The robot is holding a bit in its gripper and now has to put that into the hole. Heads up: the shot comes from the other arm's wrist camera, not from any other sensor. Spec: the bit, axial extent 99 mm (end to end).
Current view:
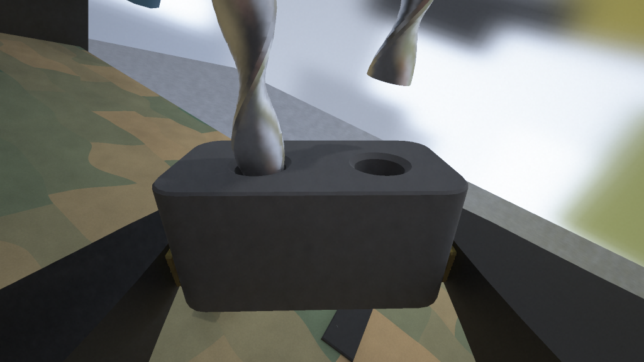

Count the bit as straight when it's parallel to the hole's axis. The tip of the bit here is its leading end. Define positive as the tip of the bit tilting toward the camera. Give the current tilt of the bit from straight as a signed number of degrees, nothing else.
-15

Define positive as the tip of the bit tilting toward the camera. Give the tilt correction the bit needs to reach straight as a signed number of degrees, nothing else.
15

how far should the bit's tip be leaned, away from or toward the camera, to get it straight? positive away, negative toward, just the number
-15°

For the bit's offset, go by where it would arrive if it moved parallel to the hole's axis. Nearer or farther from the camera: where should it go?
nearer

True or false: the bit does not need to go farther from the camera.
True

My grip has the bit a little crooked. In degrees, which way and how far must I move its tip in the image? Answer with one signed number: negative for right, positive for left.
-12°

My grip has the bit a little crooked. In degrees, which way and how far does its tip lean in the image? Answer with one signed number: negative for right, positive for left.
12°

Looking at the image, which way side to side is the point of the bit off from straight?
Left
